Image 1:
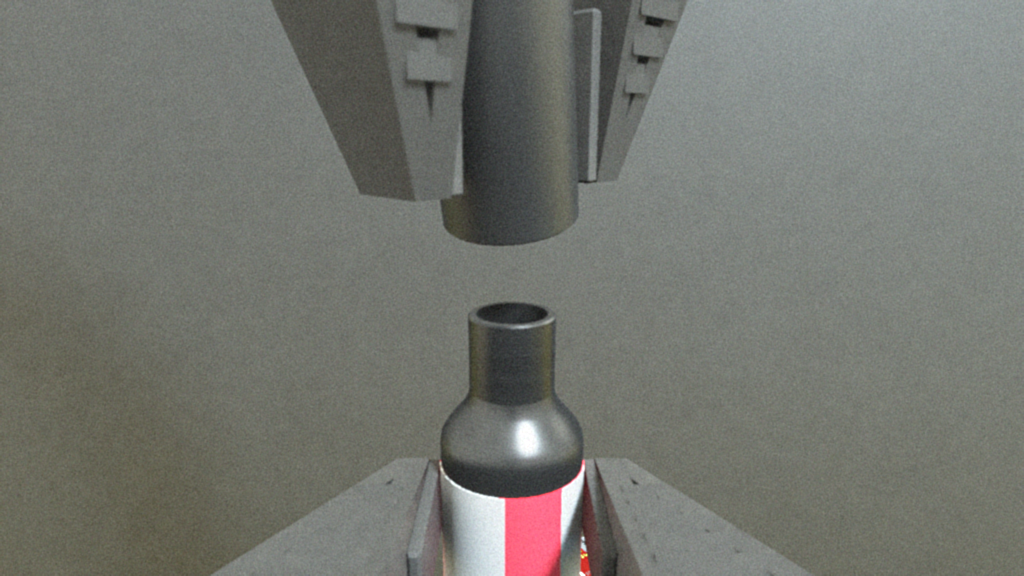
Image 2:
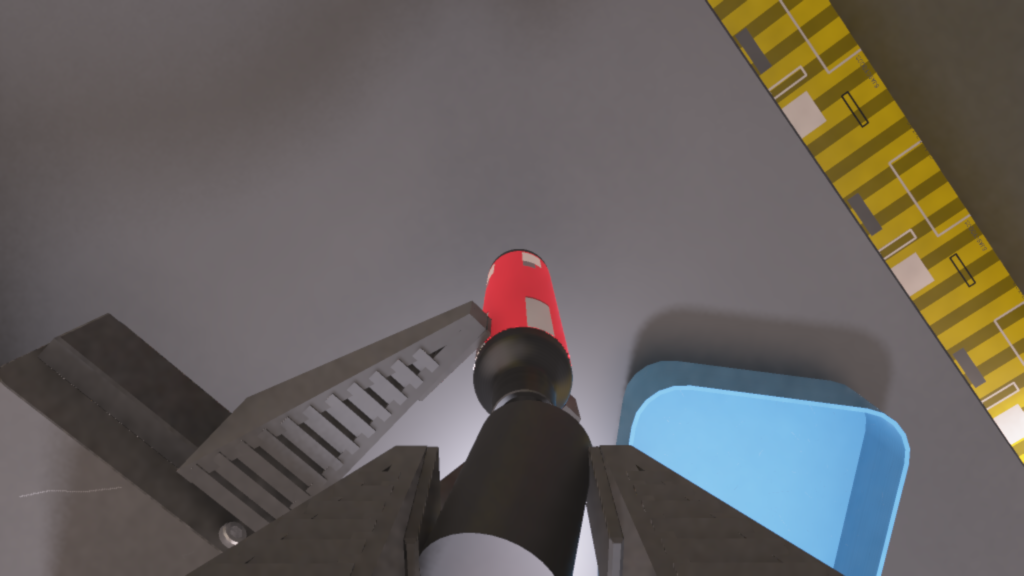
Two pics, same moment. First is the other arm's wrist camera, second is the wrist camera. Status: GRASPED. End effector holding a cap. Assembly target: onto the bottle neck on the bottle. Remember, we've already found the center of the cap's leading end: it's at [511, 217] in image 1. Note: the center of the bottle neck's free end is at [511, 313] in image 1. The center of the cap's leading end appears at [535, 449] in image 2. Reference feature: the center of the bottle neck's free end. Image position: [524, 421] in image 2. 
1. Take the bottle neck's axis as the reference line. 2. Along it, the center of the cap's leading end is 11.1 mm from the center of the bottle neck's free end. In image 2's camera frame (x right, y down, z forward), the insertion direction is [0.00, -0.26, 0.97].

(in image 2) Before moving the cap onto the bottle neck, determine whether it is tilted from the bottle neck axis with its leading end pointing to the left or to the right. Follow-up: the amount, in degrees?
right, 14 degrees
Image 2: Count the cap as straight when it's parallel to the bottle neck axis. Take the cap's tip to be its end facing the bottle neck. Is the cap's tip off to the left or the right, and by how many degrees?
The right, 14°
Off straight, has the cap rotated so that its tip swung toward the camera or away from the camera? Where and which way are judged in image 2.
Toward the camera
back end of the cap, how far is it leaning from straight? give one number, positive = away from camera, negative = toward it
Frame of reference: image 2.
+6°
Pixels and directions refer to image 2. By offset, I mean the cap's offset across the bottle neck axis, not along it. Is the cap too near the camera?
Yes
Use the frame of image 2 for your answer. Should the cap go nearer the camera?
No
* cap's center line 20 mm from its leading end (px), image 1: [495, 35]
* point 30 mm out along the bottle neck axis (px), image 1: [511, 42]
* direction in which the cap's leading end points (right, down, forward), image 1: [0.08, 0.87, 0.48]
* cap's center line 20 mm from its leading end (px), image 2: [499, 561]
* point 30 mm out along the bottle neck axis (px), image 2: [529, 551]
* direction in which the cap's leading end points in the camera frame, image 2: [0.23, -0.37, 0.90]
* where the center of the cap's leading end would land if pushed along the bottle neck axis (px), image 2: [533, 412]
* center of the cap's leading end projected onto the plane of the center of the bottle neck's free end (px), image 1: [511, 308]
